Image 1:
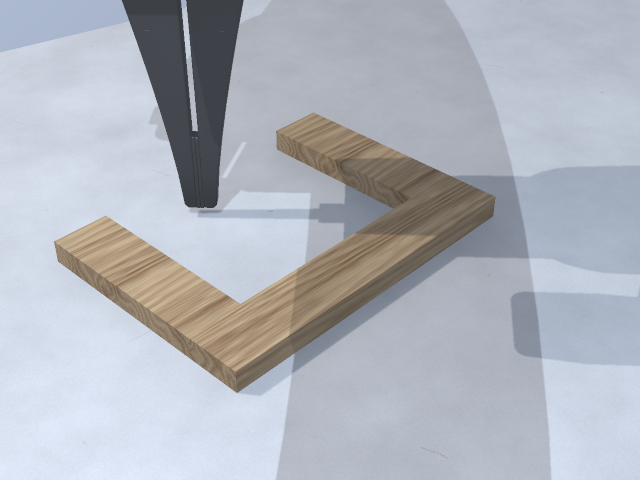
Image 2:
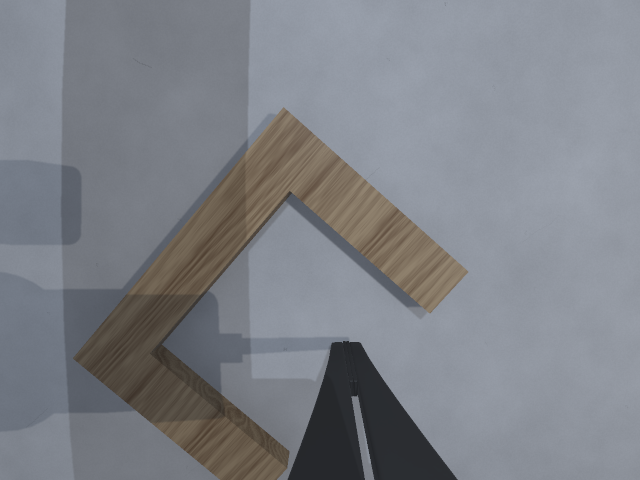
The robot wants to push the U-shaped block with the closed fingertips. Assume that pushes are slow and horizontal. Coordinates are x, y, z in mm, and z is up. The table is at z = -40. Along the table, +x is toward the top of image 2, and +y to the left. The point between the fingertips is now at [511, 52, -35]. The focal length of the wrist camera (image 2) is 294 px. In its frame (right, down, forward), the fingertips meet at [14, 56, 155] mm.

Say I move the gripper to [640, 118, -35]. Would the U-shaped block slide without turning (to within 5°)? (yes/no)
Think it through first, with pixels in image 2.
The push goes from [345, 346] to [215, 95].
In image 2, it goes mostly up.
The center of mass is at [248, 294].
The push's line passes right of the center of mass.
Pushing up, right of the center of mass, turns it counterclockwise.
Answer: no

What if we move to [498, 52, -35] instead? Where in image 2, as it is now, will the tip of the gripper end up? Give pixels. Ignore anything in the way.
[345, 371]

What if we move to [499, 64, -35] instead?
[322, 367]
